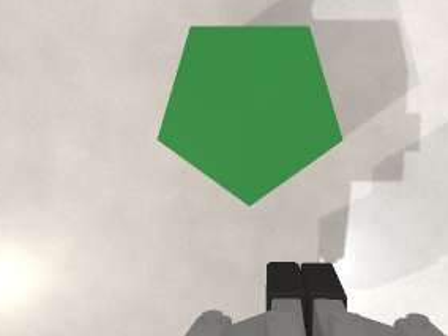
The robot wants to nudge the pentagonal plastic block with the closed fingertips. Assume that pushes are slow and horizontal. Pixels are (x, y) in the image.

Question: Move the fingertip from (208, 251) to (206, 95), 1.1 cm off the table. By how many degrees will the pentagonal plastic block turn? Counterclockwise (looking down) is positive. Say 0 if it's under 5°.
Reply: -31
